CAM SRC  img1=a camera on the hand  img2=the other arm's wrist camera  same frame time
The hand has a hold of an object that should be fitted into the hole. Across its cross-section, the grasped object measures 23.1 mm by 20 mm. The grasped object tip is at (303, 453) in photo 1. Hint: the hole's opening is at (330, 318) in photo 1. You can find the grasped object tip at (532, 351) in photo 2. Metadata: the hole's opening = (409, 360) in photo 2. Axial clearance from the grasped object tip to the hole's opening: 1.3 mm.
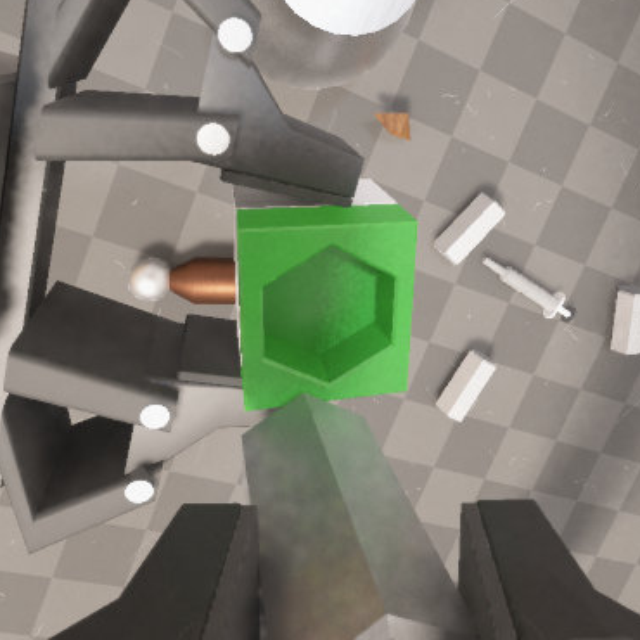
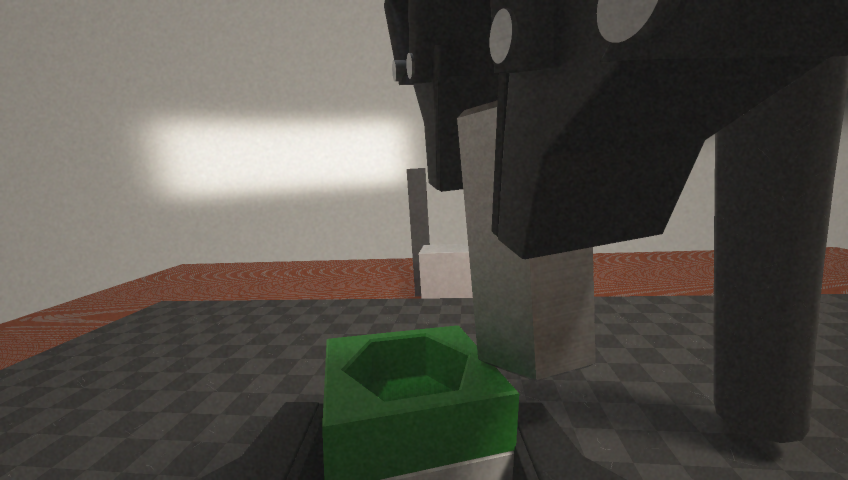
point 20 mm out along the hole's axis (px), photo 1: (361, 390)
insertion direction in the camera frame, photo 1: [-0.26, -0.30, 0.92]
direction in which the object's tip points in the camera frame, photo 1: [-0.29, -0.18, 0.94]
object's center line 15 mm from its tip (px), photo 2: (528, 277)
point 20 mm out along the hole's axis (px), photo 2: (409, 257)
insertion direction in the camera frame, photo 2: [-0.01, 0.99, 0.16]
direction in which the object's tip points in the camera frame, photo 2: [0.11, 0.98, 0.16]
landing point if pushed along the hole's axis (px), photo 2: (532, 357)
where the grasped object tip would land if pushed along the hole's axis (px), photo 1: (302, 448)

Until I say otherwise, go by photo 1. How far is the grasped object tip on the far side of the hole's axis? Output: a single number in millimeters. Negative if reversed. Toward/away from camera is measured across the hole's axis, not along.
21.8

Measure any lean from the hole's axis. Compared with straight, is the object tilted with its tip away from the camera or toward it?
It's tilted with its tip away from the camera.

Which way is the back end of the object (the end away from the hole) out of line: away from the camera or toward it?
Toward it

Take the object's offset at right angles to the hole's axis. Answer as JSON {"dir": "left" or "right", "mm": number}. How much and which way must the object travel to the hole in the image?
{"dir": "right", "mm": 10.3}

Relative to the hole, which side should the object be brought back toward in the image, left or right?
Right

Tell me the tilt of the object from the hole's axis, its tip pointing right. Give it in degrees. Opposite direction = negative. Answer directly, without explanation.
-3

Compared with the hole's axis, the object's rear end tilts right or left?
right

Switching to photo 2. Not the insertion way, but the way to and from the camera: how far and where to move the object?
5.6 mm closer to the camera
